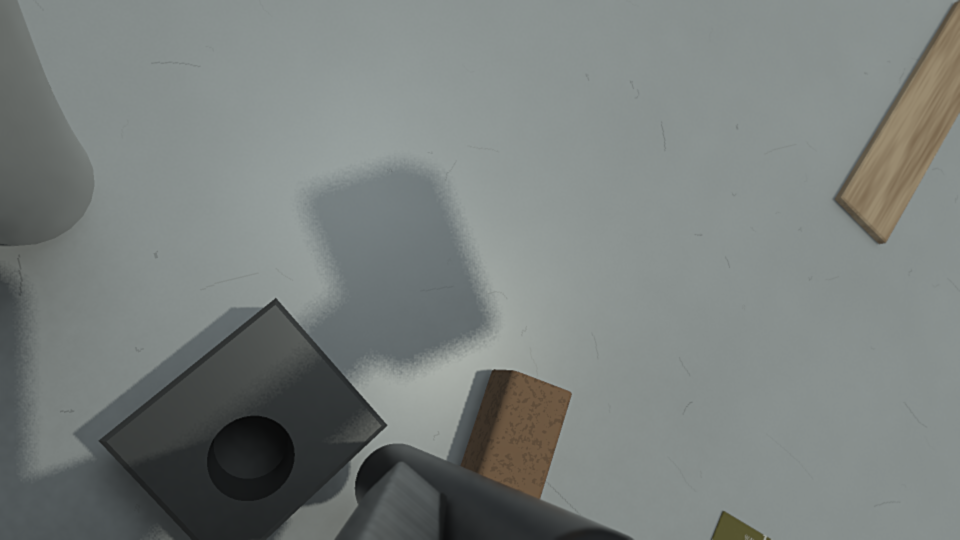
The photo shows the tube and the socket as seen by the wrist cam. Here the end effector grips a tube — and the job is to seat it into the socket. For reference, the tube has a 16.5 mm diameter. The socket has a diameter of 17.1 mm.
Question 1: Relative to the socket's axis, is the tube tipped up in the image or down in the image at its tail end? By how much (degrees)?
2° up
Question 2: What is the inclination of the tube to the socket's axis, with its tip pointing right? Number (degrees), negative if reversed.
1
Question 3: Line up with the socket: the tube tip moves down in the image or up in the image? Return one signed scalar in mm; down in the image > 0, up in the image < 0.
-5.2
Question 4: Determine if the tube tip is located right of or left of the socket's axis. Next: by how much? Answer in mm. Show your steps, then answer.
Tip at (395, 485), socket at (251, 458)
Gap along the axis ≈ 10.0 mm
Pushed straight in, it lands at (386, 477)
Its miss has a component of 135.7 px right
Scale that way ≈ 4.87 px/mm
Offset = 135.7 / 4.87 = 27.9 mm
Answer: 27.9 mm right
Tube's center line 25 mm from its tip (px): (424, 506)
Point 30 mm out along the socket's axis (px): (252, 482)
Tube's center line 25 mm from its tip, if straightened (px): (425, 510)
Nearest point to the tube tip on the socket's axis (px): (251, 465)
